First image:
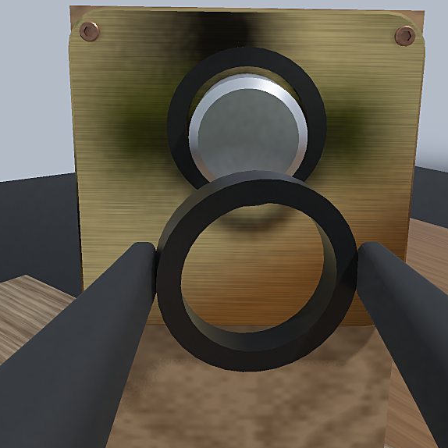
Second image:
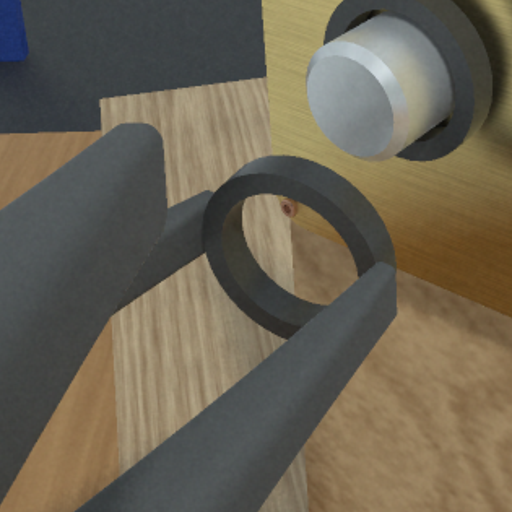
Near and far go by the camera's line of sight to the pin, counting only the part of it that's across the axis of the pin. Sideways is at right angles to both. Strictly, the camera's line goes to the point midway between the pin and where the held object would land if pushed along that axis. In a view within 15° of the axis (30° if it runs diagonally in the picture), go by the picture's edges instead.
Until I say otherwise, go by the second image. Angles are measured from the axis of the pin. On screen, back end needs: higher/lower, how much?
Higher, 7.9°

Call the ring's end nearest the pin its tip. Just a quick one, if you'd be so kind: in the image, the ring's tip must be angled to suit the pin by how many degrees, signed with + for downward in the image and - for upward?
+7.9°

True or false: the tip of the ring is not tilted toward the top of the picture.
False

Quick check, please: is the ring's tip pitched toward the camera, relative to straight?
No

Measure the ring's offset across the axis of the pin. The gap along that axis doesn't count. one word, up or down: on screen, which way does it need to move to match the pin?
up

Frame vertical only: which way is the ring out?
Toward the bottom

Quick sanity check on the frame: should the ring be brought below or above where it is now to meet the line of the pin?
Above

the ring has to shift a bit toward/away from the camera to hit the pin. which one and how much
toward, 14.2 mm
